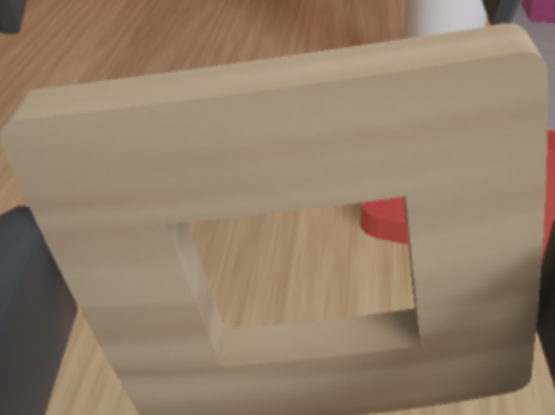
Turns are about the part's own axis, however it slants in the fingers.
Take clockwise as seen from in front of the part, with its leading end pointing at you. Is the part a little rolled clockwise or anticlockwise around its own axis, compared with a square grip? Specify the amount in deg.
9° clockwise
